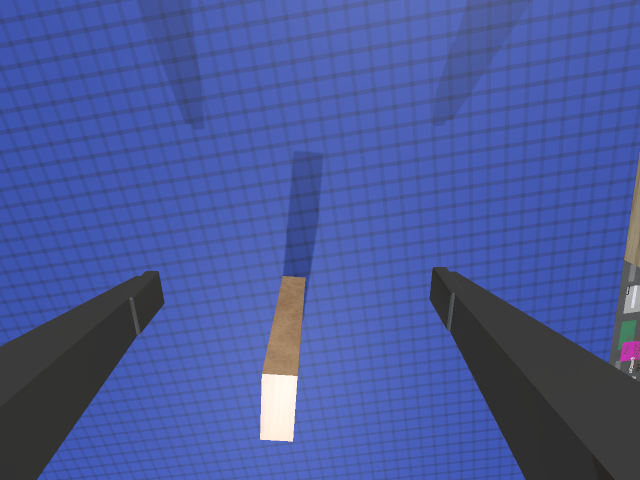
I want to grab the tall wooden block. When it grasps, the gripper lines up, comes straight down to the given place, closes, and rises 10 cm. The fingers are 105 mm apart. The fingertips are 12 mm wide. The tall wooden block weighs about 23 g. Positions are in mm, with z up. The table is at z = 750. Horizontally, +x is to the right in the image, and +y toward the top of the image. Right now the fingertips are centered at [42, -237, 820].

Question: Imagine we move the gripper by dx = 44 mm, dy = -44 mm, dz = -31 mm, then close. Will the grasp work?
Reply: No.

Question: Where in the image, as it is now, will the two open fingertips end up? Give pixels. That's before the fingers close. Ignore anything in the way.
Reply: [286, 335] and [490, 332]
